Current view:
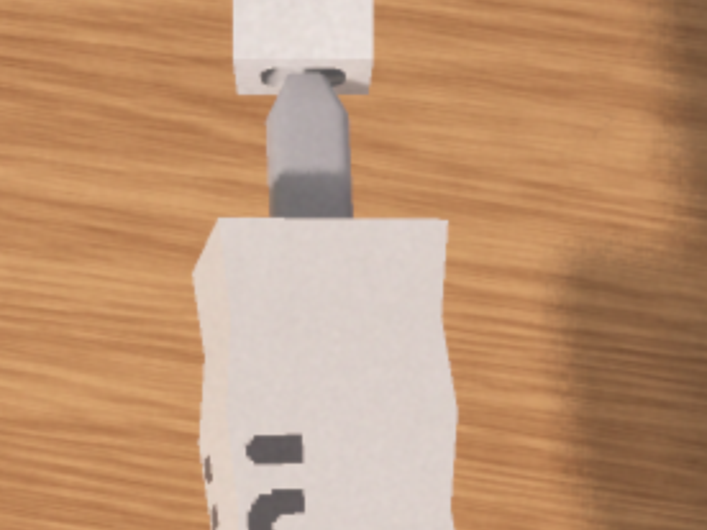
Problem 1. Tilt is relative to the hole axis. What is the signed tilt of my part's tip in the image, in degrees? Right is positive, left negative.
-2°

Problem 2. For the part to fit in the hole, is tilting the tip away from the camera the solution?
No

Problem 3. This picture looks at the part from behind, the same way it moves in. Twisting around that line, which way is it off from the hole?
Clockwise.

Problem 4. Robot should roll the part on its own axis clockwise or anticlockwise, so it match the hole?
anticlockwise

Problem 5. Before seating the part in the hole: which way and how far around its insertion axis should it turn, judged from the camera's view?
counterclockwise 11°
